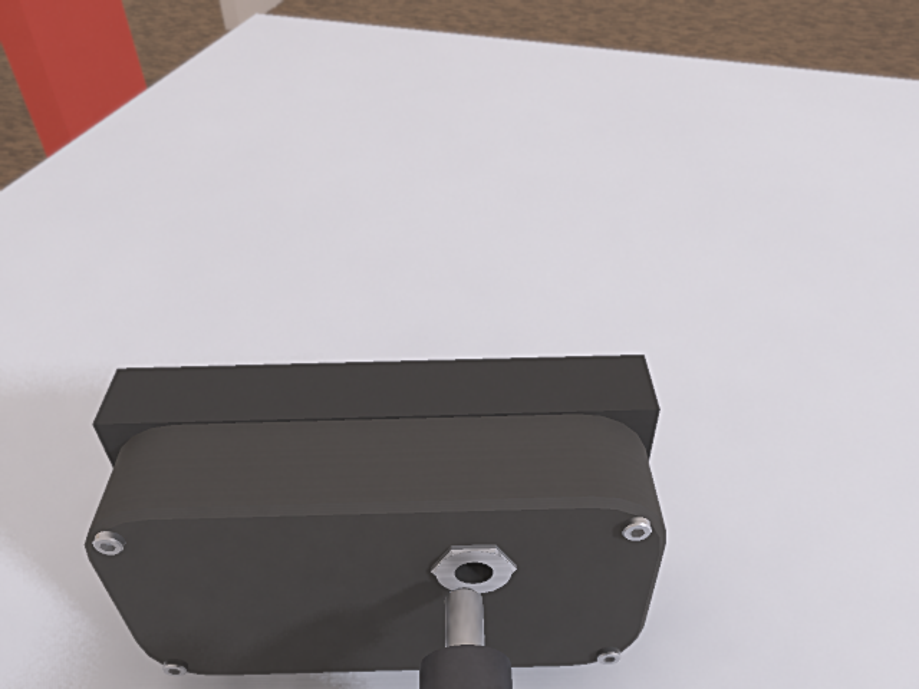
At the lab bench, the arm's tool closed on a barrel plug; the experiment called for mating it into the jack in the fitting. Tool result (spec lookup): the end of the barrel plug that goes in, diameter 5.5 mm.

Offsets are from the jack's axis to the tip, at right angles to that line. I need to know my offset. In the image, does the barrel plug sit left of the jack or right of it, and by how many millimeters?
Left of it, 2 mm
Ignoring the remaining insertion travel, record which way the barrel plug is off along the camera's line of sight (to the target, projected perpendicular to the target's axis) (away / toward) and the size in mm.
Away, 2 mm
